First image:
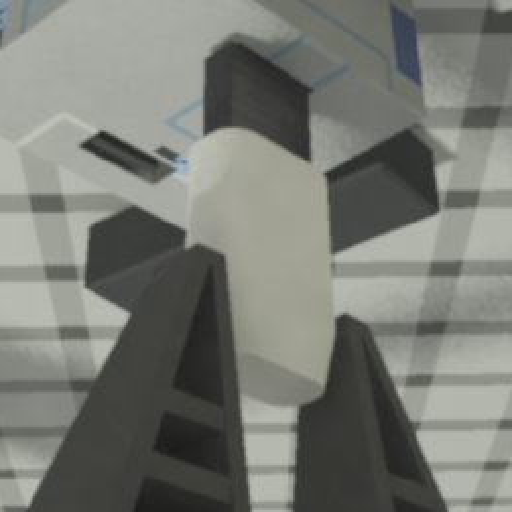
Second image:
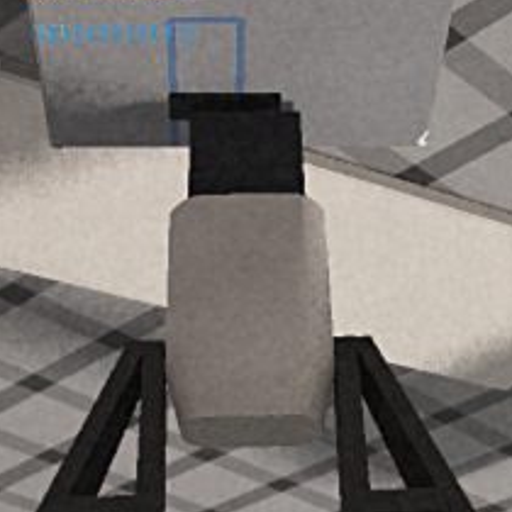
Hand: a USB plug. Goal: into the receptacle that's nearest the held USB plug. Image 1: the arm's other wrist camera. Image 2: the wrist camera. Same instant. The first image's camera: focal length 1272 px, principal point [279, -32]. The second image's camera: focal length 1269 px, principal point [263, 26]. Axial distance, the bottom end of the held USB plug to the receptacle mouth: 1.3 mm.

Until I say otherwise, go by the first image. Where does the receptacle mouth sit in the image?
[262, 76]

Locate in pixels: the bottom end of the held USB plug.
[256, 72]

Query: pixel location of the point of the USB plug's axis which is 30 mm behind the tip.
[261, 326]

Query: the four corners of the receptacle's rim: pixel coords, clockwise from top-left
[208, 61], [239, 41], [315, 90], [284, 108]

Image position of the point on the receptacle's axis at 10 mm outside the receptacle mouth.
[264, 150]

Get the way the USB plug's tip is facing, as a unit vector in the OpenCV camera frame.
[-0.03, -0.73, 0.68]

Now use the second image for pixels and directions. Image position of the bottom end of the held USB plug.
[245, 123]

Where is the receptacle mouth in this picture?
[224, 106]

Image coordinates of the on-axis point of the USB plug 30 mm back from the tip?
[250, 377]

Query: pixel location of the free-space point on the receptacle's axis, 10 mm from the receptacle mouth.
[225, 181]

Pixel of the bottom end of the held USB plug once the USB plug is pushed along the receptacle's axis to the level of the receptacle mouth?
[244, 113]

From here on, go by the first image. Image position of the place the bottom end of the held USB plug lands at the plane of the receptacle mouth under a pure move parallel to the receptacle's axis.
[256, 62]

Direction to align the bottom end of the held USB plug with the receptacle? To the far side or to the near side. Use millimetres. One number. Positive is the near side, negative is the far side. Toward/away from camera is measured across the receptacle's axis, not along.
-2.4

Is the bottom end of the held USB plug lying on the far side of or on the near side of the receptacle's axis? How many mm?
near side, 2.4 mm

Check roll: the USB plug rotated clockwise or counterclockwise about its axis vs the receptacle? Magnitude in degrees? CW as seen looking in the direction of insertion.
counterclockwise, 1 degree

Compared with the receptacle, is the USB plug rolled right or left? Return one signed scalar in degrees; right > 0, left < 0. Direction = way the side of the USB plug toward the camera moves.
-1

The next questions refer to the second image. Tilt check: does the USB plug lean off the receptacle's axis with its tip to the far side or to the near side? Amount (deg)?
0 degrees
